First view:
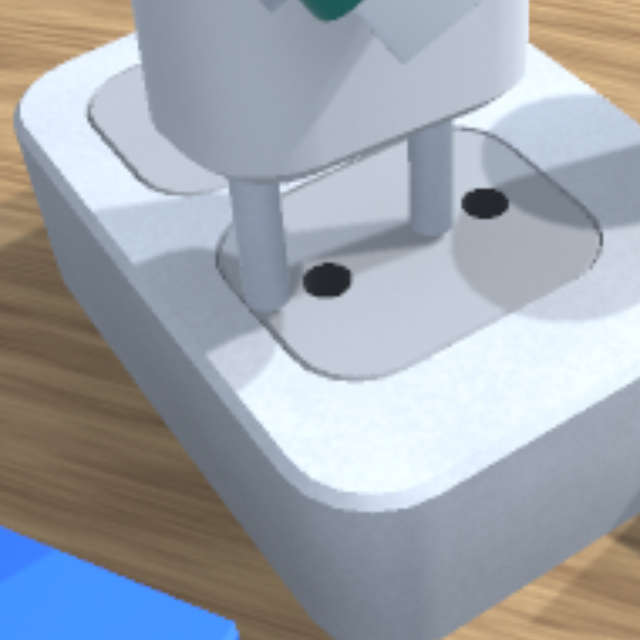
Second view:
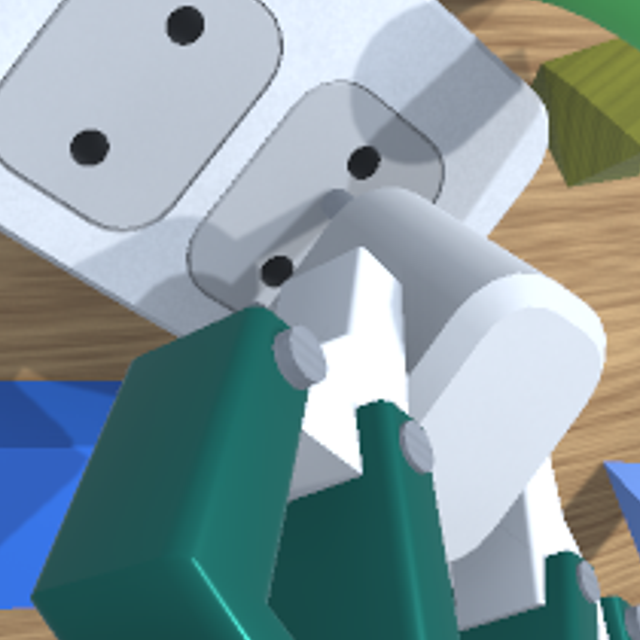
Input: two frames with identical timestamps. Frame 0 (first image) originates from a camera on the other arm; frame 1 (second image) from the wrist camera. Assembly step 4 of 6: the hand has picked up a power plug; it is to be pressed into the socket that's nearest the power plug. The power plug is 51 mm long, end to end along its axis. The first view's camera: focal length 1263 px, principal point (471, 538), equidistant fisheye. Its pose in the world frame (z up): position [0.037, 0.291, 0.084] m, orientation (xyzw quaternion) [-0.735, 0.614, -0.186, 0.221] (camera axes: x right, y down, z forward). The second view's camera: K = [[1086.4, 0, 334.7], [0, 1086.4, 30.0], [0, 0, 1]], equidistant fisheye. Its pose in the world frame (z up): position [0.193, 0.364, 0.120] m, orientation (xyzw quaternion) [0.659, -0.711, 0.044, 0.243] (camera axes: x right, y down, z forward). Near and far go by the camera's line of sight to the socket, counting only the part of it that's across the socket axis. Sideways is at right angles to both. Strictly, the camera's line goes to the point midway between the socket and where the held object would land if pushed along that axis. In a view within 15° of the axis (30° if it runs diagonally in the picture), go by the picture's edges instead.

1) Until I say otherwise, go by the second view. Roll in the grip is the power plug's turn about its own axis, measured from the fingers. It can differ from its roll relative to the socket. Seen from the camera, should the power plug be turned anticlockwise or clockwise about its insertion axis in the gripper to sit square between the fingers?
Clockwise

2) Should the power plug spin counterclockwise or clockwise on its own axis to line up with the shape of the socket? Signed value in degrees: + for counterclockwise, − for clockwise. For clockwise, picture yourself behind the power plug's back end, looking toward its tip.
-1

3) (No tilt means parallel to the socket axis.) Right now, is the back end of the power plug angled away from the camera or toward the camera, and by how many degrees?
Toward the camera, 5 degrees

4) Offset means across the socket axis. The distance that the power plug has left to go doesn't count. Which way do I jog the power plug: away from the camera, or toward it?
toward
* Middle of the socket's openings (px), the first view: (408, 240)
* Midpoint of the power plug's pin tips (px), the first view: (352, 262)
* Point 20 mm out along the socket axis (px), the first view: (400, 77)
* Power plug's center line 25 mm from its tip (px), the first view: (338, 34)
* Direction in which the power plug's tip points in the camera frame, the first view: [-0.01, 0.63, 0.77]
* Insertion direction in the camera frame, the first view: [0.00, 0.55, 0.83]
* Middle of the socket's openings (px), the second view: (320, 217)
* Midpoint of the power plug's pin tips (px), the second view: (293, 259)
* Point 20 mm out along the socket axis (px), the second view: (385, 284)
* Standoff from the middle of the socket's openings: 1.0 mm
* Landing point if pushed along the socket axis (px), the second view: (291, 256)
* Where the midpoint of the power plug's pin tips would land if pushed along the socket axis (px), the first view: (353, 269)

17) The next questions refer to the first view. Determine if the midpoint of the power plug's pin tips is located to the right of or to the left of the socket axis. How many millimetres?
Left, 5.6 mm

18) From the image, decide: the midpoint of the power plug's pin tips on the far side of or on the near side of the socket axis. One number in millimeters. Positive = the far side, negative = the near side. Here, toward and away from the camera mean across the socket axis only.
-3.6

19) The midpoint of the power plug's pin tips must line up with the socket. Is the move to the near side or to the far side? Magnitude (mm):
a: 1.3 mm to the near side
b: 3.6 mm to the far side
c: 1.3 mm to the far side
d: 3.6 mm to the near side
b
